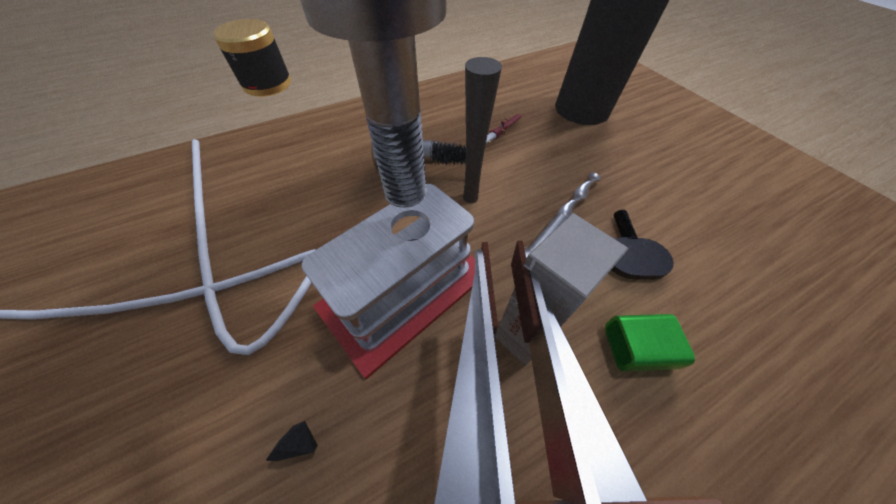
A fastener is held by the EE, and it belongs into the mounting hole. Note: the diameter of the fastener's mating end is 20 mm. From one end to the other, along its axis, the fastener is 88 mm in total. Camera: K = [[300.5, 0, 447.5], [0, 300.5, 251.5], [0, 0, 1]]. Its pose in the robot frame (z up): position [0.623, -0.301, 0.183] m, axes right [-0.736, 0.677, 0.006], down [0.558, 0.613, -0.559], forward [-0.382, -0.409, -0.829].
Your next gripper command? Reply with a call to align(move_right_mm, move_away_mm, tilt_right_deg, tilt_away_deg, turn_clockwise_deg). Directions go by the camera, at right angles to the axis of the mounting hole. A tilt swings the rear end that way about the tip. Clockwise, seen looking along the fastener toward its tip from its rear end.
align(0.0, 0.0, 0, 0, 0)

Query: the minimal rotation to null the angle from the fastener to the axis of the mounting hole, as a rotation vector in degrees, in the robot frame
[0, 0, 0]

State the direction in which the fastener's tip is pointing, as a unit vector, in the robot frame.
[0.00, 0.00, -1.00]

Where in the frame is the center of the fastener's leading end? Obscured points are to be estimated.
(405, 193)

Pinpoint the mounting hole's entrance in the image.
(410, 225)

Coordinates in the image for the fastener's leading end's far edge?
(403, 179)

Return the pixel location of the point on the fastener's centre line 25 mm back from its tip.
(398, 147)

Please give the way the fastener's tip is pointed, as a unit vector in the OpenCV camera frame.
[-0.01, 0.56, 0.83]

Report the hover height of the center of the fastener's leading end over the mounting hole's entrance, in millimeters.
23.4

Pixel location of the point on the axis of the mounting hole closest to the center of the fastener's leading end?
(405, 193)

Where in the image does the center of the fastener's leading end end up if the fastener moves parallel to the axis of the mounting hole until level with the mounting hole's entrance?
(410, 225)
